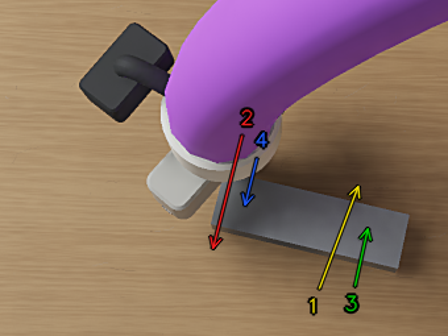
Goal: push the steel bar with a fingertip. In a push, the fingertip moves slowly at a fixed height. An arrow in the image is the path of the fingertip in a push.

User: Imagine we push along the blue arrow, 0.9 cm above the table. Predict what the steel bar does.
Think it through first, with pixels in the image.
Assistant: The push goes from [256, 158] to [245, 204].
In the image, it goes mostly down.
The center of mass is at [309, 222].
The push's line passes left of the center of mass.
Pushing down, left of the center of mass, turns it counterclockwise.
Answer: It slides, and turns counterclockwise by about 20° (seen from above).
